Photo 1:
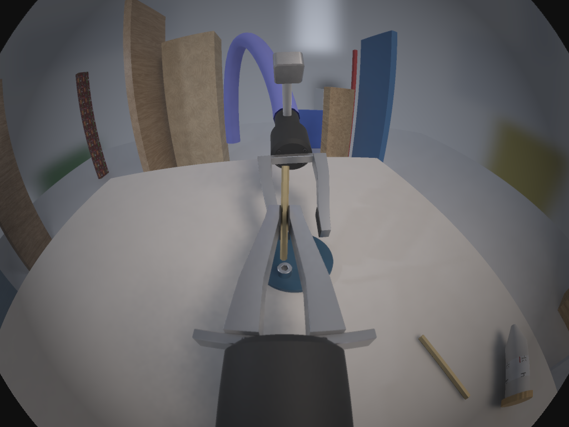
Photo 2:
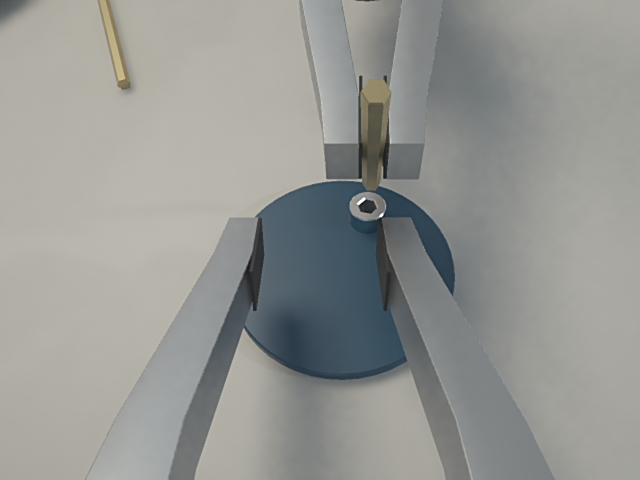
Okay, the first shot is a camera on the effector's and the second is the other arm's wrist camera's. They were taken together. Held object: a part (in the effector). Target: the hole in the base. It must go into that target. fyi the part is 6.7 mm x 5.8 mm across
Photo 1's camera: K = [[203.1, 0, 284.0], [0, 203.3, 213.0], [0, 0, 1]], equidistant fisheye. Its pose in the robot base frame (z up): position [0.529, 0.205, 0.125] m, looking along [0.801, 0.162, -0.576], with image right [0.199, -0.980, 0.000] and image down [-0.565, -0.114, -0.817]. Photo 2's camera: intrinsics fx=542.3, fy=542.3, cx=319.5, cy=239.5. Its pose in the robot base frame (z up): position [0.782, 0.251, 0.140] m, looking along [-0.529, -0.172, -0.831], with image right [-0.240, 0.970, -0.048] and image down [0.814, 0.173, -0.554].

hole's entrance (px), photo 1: [284, 267]
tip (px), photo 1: [283, 259]
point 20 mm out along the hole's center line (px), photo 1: [284, 253]
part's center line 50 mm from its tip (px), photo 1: [284, 205]
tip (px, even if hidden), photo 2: [371, 182]
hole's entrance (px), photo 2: [367, 205]
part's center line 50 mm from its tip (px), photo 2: [373, 141]
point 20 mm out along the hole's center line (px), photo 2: [369, 171]
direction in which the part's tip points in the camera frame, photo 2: [0.08, 0.13, 0.99]
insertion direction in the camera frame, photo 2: [0.05, 0.55, 0.83]
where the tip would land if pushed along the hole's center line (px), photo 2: [370, 204]
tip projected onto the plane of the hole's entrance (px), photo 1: [283, 268]
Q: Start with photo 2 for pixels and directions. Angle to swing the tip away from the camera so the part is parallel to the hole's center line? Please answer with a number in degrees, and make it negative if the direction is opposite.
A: -26
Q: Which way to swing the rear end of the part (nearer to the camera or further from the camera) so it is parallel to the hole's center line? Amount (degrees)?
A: further, 26°
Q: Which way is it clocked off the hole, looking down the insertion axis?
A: Counterclockwise
